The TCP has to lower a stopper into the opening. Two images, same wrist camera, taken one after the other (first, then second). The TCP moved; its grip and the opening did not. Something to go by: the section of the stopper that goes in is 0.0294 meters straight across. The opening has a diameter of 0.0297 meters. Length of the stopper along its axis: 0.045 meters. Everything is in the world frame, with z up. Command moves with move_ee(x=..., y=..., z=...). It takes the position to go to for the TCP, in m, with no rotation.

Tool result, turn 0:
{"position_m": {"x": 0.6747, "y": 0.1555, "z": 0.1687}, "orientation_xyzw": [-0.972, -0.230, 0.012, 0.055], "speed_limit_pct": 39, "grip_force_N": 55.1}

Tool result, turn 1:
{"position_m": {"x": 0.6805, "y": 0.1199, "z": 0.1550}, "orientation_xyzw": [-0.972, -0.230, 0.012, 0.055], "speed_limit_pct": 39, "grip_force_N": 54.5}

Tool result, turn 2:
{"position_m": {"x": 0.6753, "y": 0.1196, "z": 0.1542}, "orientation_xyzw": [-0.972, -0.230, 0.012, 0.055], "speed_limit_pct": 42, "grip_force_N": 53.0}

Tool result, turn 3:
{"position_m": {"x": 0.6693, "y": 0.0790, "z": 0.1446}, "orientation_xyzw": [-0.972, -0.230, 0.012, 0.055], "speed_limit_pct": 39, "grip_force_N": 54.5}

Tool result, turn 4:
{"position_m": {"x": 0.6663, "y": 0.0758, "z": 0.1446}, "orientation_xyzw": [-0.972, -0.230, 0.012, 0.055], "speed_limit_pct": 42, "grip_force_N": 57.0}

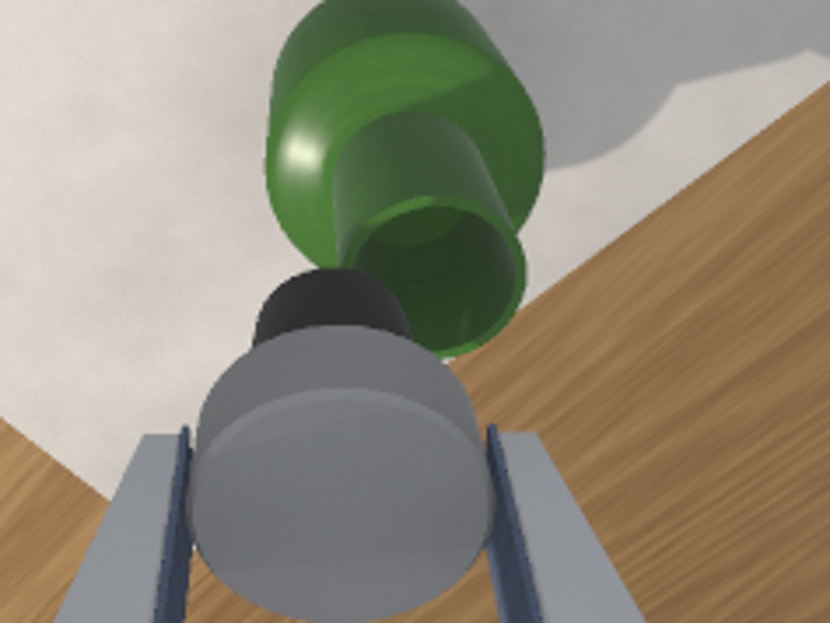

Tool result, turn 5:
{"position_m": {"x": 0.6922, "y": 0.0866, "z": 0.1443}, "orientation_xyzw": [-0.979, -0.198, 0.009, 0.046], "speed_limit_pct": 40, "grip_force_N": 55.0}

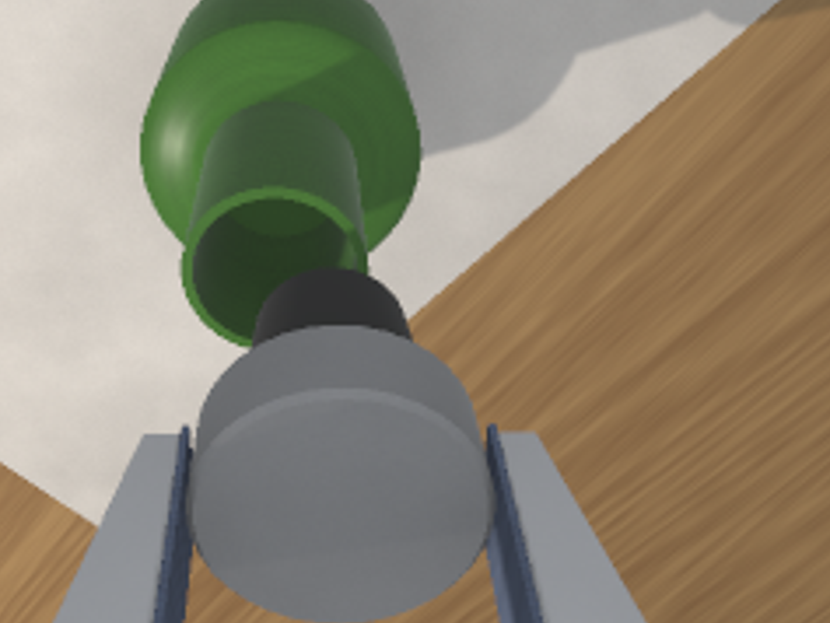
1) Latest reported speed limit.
40%
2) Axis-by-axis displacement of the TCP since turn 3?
{"x": 0.0229, "y": 0.0076, "z": -0.0003}
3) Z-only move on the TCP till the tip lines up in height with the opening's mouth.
move_ee(x=0.6922, y=0.0866, z=0.1346)
